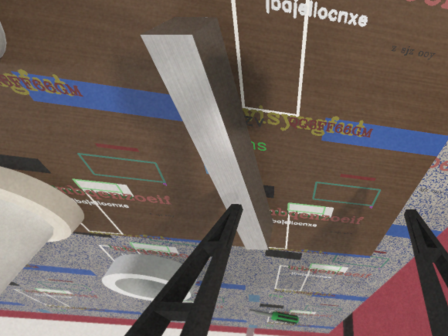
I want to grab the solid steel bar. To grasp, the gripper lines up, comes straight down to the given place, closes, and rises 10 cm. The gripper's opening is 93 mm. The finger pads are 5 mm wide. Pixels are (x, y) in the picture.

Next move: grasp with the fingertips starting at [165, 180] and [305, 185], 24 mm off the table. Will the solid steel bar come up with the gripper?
Yes.
